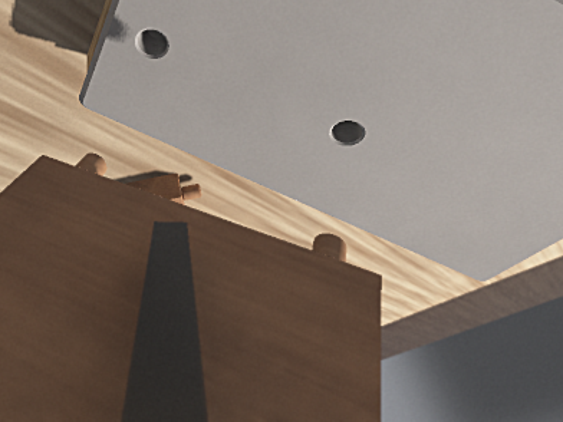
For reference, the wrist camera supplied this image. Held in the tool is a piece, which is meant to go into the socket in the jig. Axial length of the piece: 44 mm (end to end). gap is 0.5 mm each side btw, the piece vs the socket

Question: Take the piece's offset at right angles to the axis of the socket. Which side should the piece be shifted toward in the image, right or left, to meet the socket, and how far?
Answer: Right, 6 mm
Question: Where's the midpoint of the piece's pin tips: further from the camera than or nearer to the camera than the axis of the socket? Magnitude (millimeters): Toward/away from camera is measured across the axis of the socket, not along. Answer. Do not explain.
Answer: 11 mm further
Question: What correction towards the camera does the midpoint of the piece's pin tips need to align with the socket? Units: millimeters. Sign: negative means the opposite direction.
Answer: +11
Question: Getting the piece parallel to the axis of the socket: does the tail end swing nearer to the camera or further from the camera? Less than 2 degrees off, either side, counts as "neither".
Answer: Further
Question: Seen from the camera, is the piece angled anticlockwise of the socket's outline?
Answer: Yes
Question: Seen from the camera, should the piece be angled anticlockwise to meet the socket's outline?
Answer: No
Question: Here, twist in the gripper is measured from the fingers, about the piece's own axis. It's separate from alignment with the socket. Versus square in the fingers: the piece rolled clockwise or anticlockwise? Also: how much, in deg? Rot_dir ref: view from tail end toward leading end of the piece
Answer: 1 degree anticlockwise
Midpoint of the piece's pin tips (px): (203, 198)
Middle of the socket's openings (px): (251, 89)
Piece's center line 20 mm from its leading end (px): (155, 291)
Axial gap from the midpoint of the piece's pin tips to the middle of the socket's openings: 21 mm
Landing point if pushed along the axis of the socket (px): (216, 123)
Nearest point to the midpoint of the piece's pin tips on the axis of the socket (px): (245, 163)
